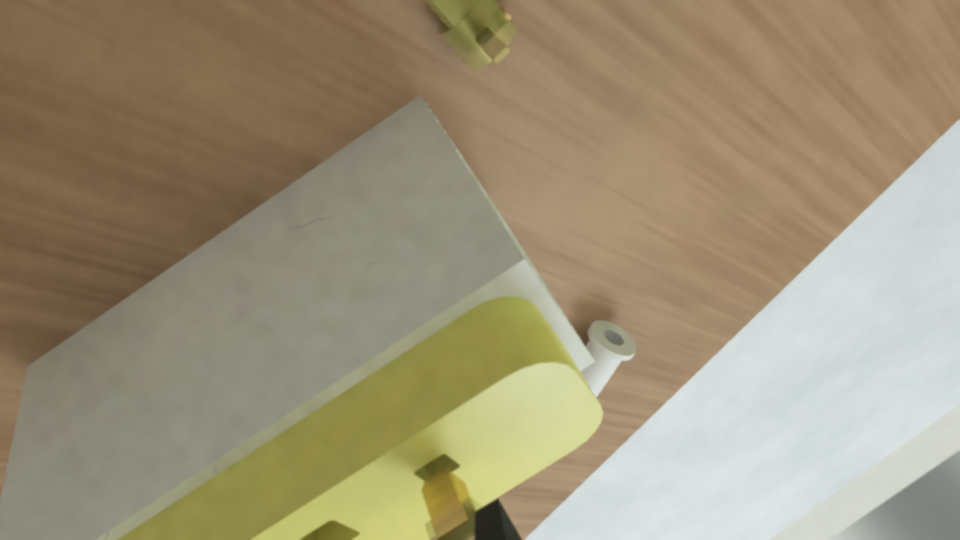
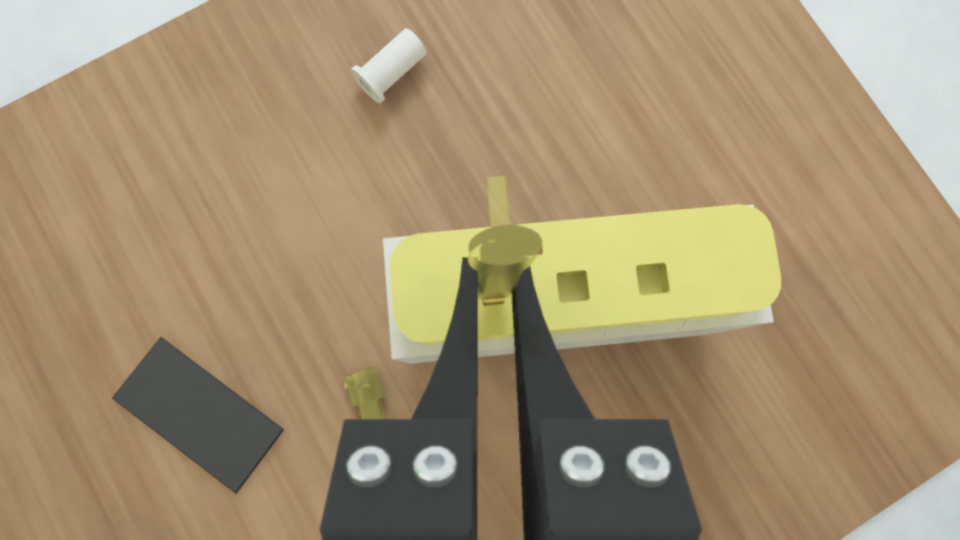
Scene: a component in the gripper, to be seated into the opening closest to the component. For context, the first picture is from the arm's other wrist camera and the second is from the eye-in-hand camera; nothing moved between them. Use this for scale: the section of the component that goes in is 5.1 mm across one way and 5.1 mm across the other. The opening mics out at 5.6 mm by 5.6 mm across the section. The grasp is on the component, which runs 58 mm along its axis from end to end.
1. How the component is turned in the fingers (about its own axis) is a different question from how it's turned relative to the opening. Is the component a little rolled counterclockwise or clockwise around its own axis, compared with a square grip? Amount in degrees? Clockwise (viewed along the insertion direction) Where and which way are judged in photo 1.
counterclockwise, 6°
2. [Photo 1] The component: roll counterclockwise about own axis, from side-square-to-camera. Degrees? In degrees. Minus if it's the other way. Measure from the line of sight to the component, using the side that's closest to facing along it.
20
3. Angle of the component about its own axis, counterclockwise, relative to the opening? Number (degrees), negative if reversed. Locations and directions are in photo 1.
0
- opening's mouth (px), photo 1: (437, 469)
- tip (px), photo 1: (440, 477)
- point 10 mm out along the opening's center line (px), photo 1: (459, 531)
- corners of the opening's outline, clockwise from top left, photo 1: (412, 473), (444, 453), (461, 466), (431, 485)
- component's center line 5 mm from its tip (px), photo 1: (451, 507)
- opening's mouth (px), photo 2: (492, 293)
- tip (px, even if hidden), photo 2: (492, 292)
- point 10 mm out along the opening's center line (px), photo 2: (494, 288)
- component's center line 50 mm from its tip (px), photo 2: (502, 254)
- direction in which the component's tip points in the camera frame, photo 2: [-0.01, 0.17, 0.99]
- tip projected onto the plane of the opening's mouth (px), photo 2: (492, 293)
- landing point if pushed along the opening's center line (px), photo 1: (437, 469)
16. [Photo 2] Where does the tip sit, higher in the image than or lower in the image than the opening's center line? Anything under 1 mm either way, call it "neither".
neither
